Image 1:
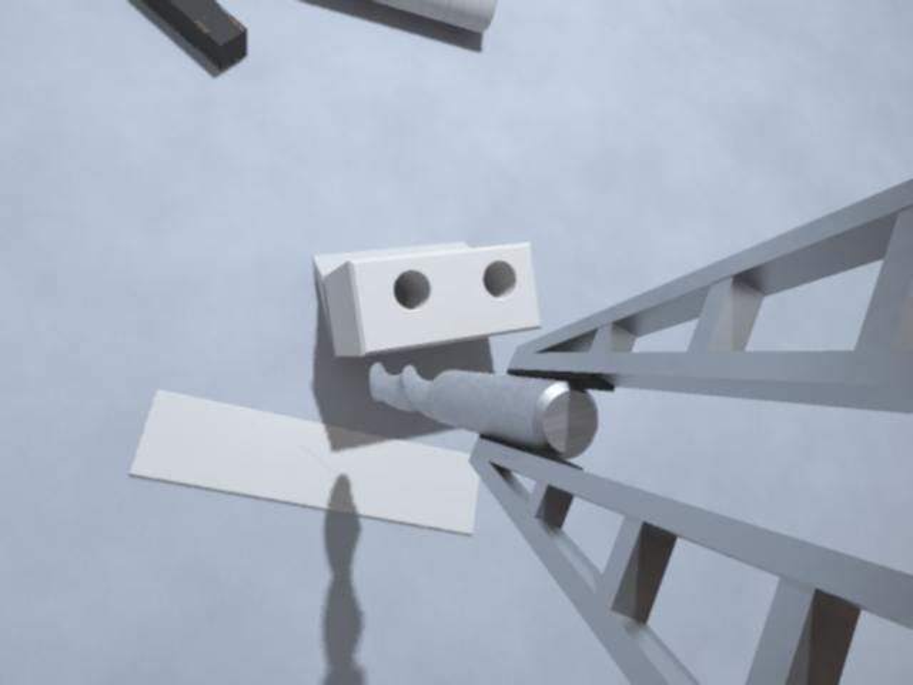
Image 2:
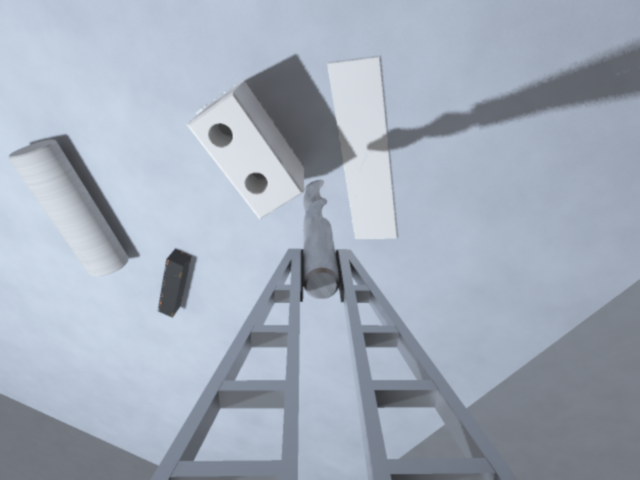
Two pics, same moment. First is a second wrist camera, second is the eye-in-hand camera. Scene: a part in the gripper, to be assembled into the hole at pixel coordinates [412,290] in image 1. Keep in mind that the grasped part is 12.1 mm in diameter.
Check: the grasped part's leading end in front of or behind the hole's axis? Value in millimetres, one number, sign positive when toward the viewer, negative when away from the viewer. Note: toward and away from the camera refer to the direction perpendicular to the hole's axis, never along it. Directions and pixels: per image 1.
15.8
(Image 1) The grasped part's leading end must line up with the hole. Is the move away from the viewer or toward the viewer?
Away
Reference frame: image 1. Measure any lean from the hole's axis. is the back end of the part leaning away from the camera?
yes
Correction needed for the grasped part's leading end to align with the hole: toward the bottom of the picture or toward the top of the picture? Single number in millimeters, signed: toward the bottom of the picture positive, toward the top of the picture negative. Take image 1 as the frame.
-27.8
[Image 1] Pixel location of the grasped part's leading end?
(378, 381)
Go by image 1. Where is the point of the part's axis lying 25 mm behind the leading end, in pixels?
(403, 386)
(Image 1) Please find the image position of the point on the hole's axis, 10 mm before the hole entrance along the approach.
(422, 287)
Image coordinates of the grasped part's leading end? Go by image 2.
(314, 186)
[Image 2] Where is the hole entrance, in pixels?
(256, 183)
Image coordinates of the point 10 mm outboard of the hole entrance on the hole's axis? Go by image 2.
(254, 189)
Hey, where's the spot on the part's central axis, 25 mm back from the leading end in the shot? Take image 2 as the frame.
(315, 201)
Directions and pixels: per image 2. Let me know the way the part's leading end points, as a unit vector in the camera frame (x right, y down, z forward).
[-0.04, -0.42, 0.91]
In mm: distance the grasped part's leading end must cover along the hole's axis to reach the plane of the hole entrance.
5.6 mm
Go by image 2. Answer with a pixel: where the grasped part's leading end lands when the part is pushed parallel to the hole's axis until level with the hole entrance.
(313, 182)
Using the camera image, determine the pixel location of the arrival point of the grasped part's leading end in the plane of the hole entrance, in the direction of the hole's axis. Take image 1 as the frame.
(373, 380)
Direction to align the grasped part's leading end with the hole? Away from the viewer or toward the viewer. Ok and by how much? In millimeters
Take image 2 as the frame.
Away, 4.6 mm
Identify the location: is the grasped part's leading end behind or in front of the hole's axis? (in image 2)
In front
